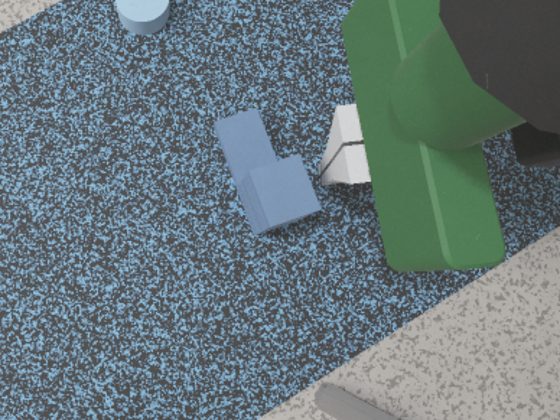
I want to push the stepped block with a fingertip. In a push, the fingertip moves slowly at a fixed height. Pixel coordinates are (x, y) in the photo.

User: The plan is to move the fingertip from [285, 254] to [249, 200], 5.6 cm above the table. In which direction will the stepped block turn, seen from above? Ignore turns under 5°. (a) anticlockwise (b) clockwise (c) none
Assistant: b
